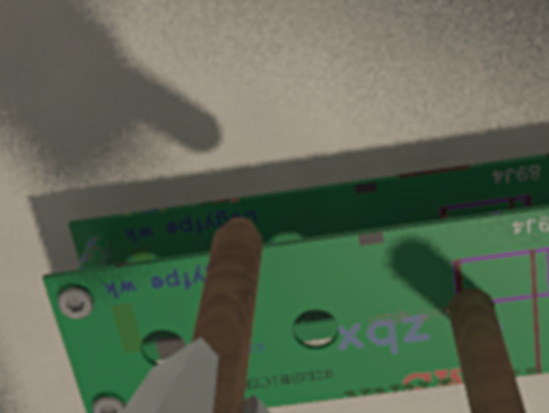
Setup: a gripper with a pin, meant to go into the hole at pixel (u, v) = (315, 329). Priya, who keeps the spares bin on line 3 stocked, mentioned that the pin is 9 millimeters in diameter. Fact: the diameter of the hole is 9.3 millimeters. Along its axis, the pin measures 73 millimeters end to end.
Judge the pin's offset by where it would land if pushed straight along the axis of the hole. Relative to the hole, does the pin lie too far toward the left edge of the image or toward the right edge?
It lies too far toward the left edge.
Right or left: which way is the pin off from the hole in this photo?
It's off to the left.
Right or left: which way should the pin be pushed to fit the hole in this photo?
It should be pushed to the right.
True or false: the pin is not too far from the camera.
True
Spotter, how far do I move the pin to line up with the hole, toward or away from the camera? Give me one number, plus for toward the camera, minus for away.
-22 mm
